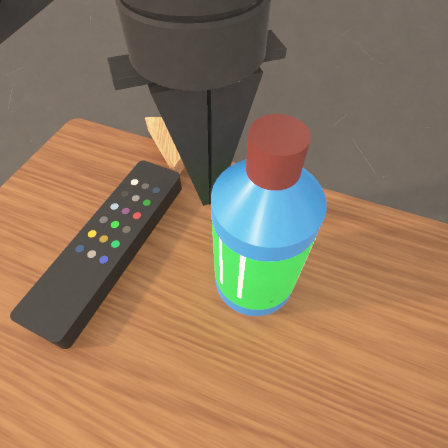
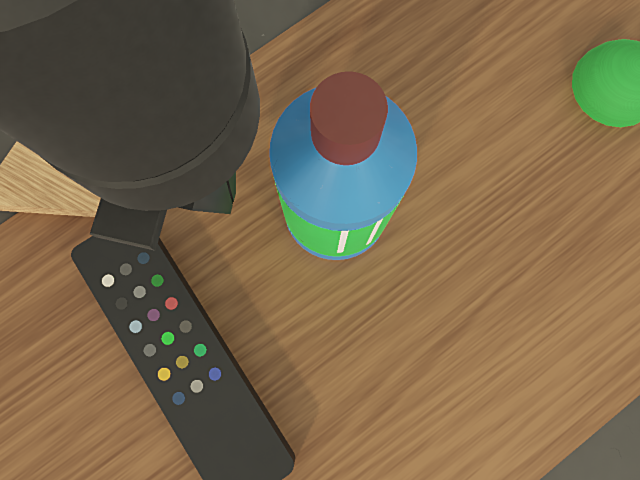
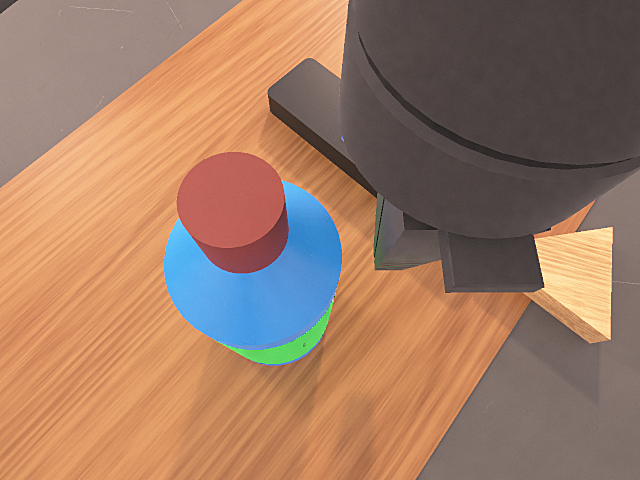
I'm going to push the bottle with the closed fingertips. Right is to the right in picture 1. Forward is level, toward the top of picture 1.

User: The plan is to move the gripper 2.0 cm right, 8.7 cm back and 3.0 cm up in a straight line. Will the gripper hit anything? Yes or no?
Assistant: Yes
